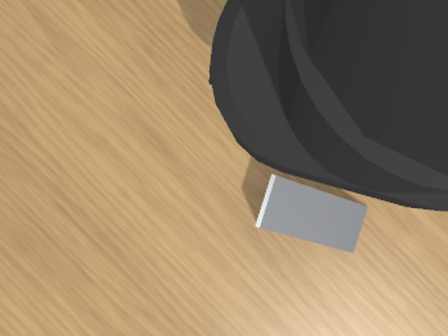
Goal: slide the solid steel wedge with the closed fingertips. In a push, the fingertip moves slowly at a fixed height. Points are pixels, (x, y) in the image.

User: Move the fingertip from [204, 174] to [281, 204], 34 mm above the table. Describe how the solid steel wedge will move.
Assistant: It slides along with almost no turn.

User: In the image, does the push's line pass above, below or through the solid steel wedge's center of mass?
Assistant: Through it

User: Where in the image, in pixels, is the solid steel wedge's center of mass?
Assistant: [299, 210]

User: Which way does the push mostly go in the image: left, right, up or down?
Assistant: right
